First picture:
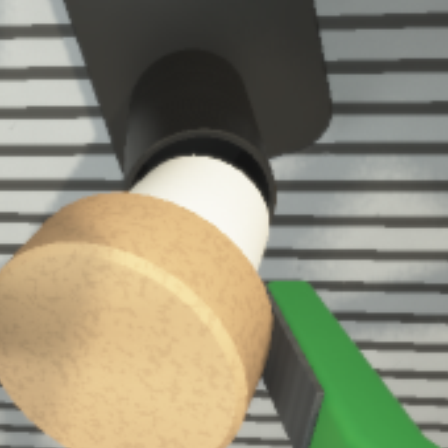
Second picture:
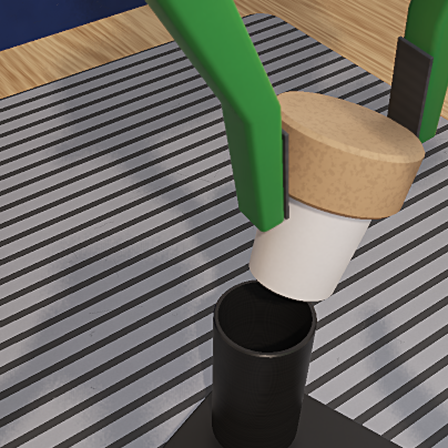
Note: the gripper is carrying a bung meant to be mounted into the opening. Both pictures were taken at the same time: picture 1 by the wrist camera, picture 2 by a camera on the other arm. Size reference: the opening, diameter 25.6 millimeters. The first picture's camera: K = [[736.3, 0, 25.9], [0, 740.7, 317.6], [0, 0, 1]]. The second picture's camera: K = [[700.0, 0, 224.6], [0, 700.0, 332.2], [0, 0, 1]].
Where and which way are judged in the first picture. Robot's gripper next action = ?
Swing the bung's rear end 20° right, pivoting on its tip. Shift the bung 7 mm away from the camera. Then push it straight in.
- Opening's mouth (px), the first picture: [197, 203]
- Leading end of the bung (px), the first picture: [199, 220]
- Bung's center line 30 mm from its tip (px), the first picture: [128, 329]
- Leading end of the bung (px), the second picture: [291, 275]
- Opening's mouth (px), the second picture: [265, 315]
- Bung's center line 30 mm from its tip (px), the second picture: [334, 161]
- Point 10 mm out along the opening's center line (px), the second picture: [267, 289]
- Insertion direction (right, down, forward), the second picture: [-0.02, 0.65, 0.76]
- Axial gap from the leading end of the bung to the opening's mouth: 20 mm
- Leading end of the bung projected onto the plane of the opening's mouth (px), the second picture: [284, 328]
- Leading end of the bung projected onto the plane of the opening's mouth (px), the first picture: [193, 169]
